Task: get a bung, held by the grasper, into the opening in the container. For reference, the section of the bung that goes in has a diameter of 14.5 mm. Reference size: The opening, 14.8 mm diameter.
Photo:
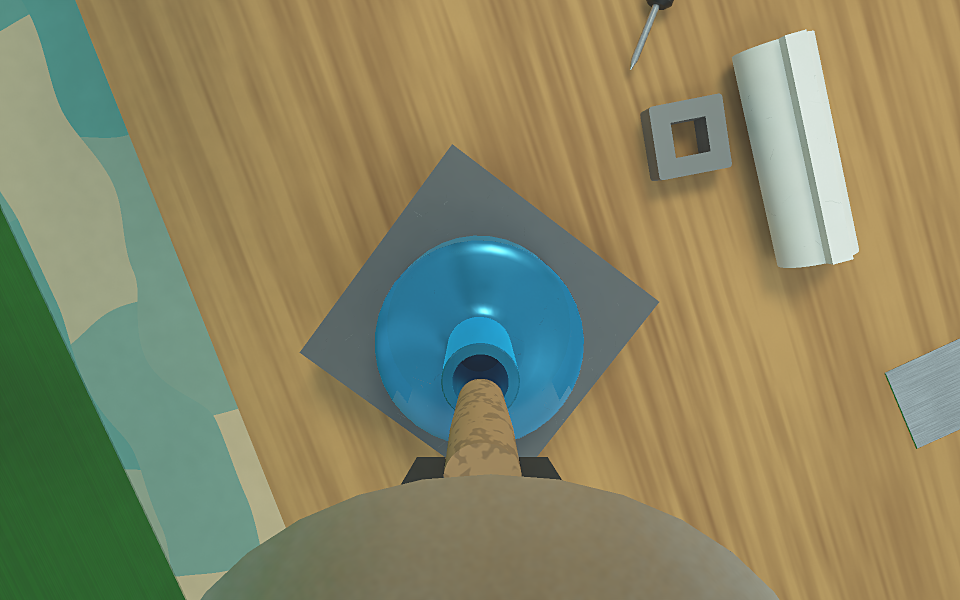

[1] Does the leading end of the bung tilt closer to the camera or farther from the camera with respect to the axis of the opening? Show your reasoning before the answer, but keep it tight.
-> Leading end at [480, 400]
30 mm back along its center line: [482, 453]
If it were straight, that would be at [482, 441]
The difference has a component of 12.8 px farther from the camera
At about 4.58 px/mm, that's 12.8 / 4.58 = 2.8 mm
Its tail end leans asin(2.8 / 30) = 5° that way, so its leading end points closer to the camera
=> closer
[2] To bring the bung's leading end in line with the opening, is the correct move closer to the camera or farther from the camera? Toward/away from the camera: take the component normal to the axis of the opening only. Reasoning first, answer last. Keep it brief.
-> Leading end at [480, 400], opening at [480, 382]
Gap along the axis ≈ 6.7 mm
Pushed straight in, it lands at [480, 393]
Its miss has a component of 11.2 px farther from the camera
Scale that way ≈ 3.71 px/mm
Offset = 11.2 / 3.71 = 3.0 mm
=> closer
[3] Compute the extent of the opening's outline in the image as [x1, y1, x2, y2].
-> [452, 354, 508, 409]
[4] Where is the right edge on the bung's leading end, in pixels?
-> [503, 399]
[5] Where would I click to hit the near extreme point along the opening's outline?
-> [479, 354]
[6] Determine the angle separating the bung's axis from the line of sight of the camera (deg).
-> 22°
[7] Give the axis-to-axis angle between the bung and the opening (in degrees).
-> 5°
